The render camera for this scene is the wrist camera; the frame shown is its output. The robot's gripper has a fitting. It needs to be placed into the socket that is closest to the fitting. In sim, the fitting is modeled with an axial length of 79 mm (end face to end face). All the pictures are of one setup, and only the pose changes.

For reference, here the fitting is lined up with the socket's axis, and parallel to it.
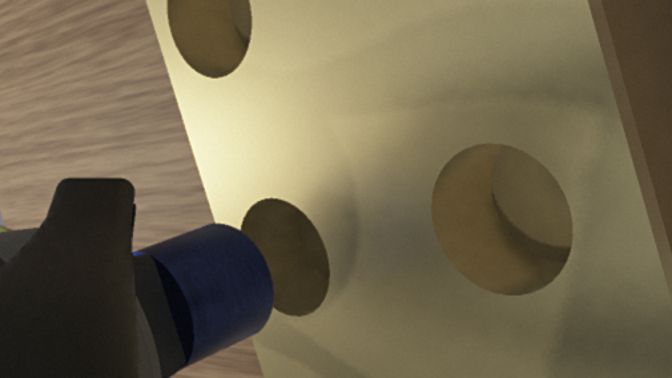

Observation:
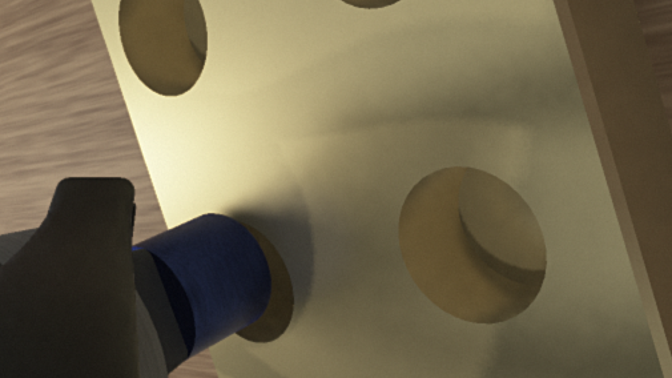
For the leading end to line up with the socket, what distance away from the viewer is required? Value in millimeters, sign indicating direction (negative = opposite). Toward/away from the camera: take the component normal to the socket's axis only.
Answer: 0

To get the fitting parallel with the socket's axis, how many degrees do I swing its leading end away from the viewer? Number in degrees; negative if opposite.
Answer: +2

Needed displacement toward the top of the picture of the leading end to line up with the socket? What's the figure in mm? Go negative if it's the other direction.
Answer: -5

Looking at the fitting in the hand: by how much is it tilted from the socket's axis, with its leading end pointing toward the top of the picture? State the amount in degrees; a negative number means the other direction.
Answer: +2
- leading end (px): (229, 267)
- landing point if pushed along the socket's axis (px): (235, 264)

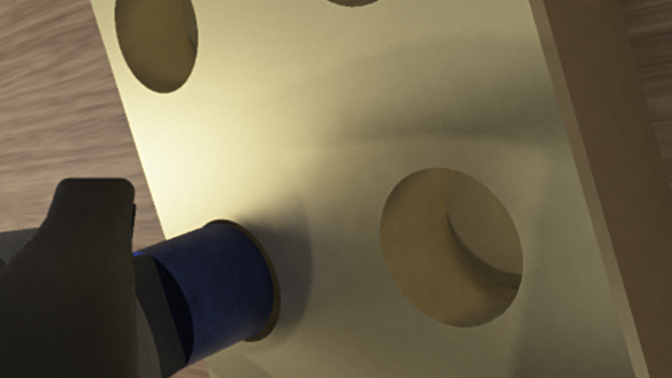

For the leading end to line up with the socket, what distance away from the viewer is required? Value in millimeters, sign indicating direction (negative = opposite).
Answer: 0

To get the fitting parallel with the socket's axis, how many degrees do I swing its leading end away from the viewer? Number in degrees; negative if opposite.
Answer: 0

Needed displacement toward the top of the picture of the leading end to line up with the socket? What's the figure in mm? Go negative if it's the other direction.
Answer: -1

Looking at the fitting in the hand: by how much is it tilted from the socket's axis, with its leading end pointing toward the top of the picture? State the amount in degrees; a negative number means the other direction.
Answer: 0
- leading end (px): (233, 278)
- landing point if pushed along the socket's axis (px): (233, 278)

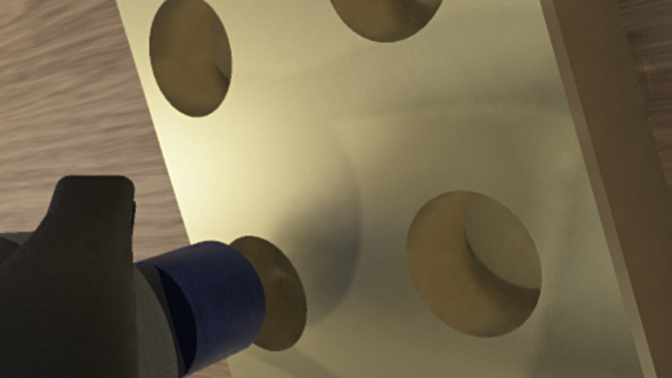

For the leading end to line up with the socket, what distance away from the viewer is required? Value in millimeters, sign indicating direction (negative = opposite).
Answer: +2

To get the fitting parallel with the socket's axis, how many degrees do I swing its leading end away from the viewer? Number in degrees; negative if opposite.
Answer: -7

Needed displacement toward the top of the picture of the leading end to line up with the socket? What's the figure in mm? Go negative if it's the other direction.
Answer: -3

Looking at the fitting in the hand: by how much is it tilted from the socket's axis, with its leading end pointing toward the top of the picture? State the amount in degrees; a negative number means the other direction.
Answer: -1
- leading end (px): (222, 295)
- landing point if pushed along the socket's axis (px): (259, 279)

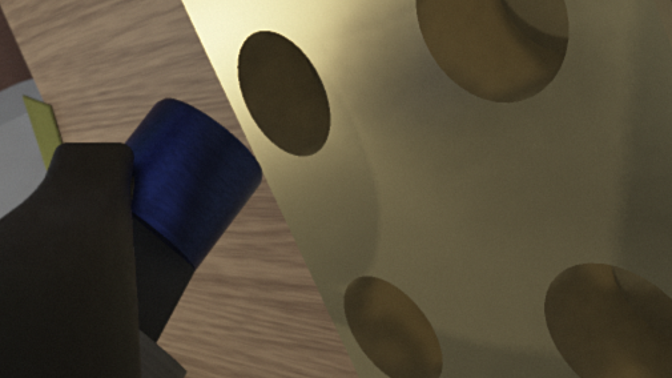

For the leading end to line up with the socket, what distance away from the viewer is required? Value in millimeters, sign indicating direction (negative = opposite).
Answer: +3

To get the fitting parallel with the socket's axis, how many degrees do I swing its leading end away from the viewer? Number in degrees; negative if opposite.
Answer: +14

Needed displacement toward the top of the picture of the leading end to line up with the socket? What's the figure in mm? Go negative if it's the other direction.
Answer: +1

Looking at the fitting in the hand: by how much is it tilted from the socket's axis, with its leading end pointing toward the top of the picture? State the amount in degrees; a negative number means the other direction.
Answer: +23
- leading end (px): (211, 139)
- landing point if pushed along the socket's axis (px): (290, 96)

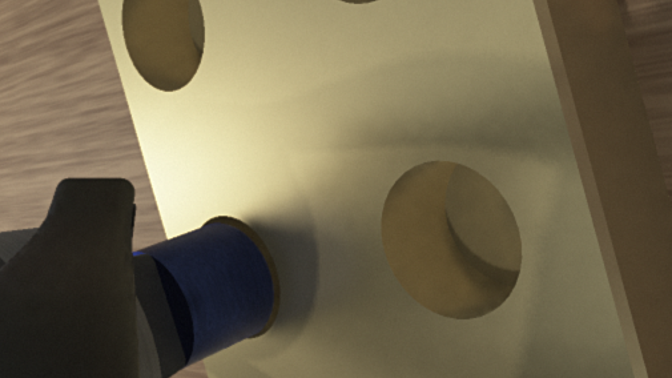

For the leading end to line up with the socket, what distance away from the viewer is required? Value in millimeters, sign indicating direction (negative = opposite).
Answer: +2

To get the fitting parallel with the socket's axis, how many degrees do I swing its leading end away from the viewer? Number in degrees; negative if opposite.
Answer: +1

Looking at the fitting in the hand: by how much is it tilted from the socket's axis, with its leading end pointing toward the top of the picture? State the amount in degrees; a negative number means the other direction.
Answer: +2
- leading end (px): (233, 278)
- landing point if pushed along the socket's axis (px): (239, 276)
